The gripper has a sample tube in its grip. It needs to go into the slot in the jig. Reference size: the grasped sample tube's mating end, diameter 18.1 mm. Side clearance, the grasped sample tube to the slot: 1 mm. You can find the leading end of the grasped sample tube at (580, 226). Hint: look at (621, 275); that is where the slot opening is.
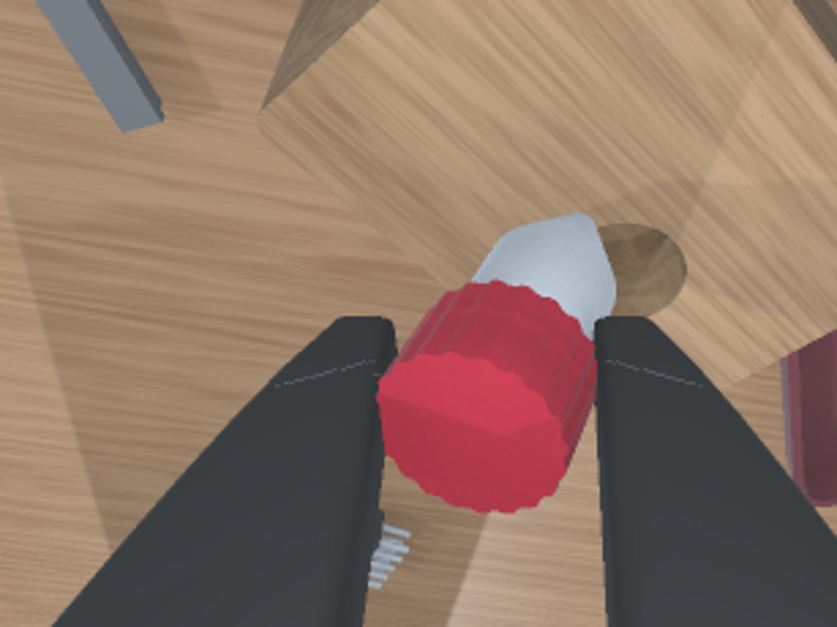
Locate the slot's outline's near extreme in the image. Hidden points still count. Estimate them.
(618, 223)
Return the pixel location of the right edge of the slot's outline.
(686, 269)
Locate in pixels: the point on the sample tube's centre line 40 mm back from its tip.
(493, 388)
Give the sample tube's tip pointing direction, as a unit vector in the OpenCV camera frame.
[0.28, -0.57, 0.77]
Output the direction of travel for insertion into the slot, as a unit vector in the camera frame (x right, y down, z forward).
[0.00, -0.70, 0.72]
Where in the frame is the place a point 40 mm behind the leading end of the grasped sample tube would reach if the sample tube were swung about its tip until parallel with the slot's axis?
(591, 432)
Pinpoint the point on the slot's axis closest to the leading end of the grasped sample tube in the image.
(622, 282)
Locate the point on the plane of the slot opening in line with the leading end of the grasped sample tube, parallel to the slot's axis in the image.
(580, 219)
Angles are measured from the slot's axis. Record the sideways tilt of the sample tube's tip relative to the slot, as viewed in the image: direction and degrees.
Right, 16°
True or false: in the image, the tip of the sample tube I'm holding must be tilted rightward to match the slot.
False
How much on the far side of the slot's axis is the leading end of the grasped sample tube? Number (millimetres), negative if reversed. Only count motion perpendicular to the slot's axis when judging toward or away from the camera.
-11.4
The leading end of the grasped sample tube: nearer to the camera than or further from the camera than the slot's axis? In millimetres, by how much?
nearer, 11.4 mm
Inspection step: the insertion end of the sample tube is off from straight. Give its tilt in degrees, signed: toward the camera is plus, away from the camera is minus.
-10°
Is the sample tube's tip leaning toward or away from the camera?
It's leaning away from the camera.
